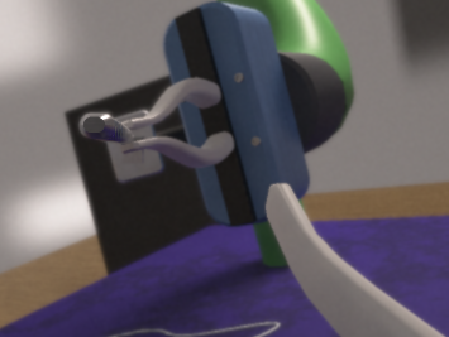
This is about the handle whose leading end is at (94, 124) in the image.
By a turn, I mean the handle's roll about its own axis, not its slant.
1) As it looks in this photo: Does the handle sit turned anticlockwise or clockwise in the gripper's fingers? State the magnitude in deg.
Clockwise, 16°

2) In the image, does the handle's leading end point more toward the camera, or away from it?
Toward

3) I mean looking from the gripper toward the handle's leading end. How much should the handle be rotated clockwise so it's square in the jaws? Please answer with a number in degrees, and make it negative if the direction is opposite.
16
